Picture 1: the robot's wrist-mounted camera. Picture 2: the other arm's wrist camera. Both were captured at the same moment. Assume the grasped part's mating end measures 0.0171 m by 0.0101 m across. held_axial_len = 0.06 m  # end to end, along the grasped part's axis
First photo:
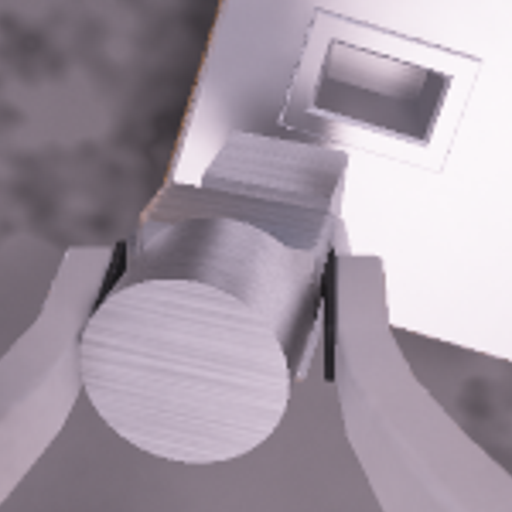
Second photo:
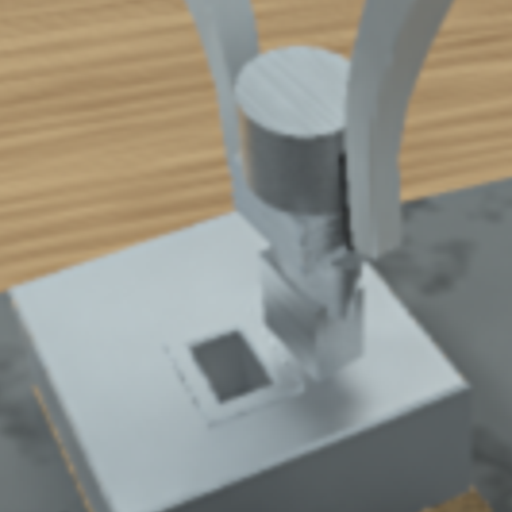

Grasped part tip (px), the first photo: (287, 172)
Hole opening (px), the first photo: (379, 93)
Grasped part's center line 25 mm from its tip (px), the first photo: (253, 237)
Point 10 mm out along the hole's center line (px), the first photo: (382, 117)
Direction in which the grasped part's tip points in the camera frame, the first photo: [0.18, -0.19, 0.96]
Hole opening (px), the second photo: (230, 362)
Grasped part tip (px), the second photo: (313, 342)
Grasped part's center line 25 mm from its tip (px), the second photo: (309, 249)
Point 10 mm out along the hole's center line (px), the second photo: (223, 322)
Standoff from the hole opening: 6.8 mm
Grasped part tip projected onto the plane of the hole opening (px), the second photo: (316, 368)
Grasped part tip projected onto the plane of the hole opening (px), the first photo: (288, 155)
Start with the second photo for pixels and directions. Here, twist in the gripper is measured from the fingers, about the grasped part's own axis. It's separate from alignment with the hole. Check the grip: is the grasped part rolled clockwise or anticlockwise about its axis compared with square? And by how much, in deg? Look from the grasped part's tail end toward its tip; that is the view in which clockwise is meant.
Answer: Clockwise, 7°
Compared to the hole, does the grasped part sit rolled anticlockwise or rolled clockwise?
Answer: Anticlockwise
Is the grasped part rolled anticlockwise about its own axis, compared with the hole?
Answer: Yes
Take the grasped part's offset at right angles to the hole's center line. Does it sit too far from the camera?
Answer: No.
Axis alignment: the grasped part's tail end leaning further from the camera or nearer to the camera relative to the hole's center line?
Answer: Nearer
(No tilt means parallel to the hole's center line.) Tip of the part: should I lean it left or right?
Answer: Right.
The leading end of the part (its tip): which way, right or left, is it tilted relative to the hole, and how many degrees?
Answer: Left, 2°
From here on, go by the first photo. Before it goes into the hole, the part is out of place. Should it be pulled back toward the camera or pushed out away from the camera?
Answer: Pulled back
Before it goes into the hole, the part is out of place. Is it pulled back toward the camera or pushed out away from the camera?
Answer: Pushed out
